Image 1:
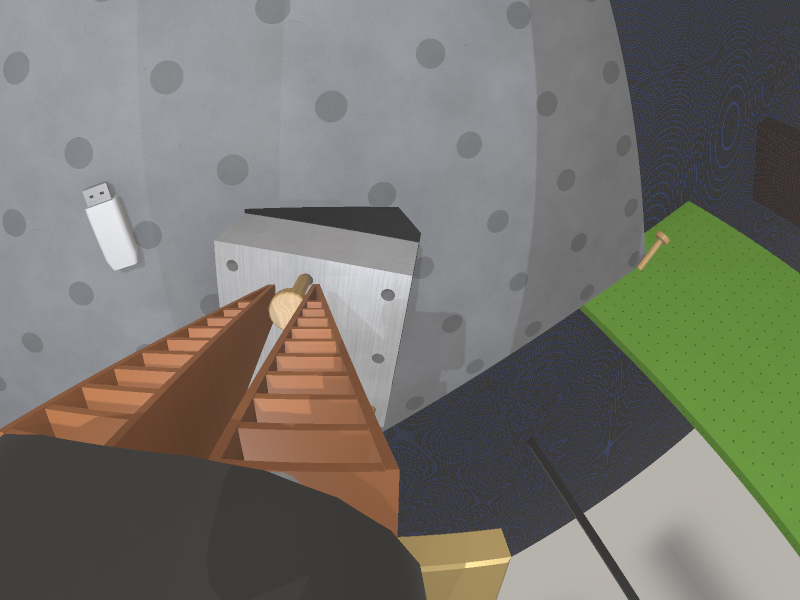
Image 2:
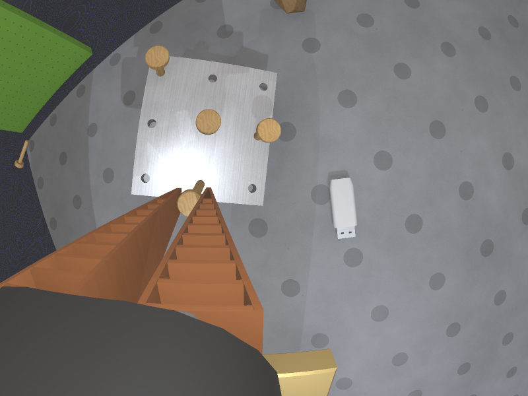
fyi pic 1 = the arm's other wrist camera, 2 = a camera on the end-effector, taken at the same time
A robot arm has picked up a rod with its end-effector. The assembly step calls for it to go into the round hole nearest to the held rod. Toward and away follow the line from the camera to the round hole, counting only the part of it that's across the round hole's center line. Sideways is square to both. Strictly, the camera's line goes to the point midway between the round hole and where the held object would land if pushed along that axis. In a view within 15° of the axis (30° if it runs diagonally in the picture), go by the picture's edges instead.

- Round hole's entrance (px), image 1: x=306, y=279
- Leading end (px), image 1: x=303, y=280
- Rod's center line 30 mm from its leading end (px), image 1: x=292, y=303
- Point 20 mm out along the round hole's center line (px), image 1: x=291, y=304
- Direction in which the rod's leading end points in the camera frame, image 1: [-0.08, -0.32, 0.94]
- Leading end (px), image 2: x=200, y=184
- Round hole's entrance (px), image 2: x=199, y=183
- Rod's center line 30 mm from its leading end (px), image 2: x=193, y=199
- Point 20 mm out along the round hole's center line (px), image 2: x=200, y=184
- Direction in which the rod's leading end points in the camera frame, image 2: [-0.08, -0.32, 0.94]
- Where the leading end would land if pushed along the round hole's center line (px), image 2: x=200, y=184
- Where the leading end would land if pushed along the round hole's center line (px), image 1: x=305, y=278
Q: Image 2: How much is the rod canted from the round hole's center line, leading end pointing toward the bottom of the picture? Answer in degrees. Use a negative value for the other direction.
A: -14
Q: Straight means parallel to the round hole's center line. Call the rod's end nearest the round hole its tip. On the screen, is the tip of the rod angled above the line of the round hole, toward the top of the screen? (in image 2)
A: Yes
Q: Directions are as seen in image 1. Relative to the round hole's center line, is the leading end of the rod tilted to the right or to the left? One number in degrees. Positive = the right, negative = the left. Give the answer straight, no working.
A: -2
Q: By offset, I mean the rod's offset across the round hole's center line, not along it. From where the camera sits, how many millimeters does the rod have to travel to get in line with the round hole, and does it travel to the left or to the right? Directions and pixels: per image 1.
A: 1 mm, to the right
